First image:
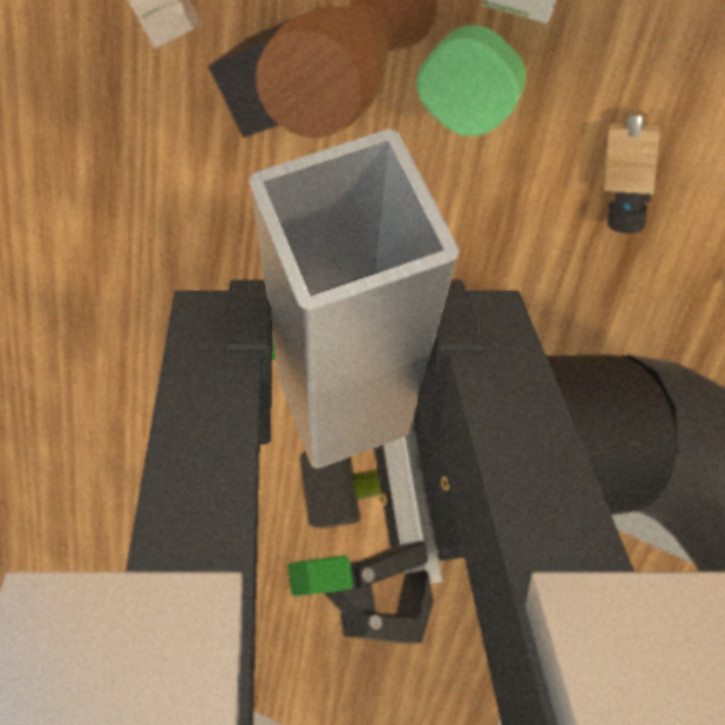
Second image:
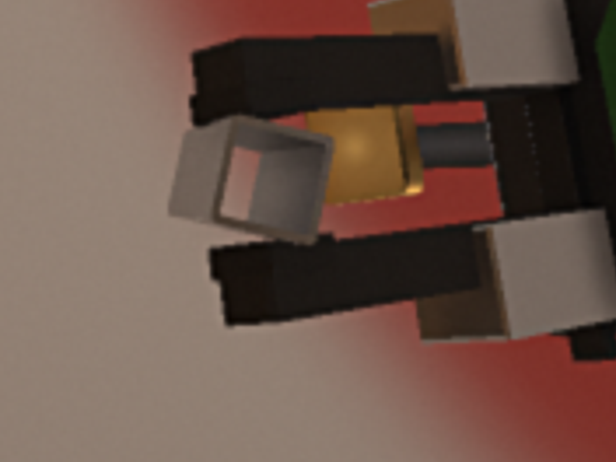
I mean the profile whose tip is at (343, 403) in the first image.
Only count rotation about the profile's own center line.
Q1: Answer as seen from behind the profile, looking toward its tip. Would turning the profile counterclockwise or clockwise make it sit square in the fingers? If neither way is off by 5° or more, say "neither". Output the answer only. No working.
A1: Clockwise
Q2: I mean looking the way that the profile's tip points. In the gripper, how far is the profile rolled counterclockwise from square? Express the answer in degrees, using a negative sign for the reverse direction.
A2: 20
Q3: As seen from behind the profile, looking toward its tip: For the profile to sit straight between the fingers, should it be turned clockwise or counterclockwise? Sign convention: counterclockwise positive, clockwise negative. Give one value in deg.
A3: -20
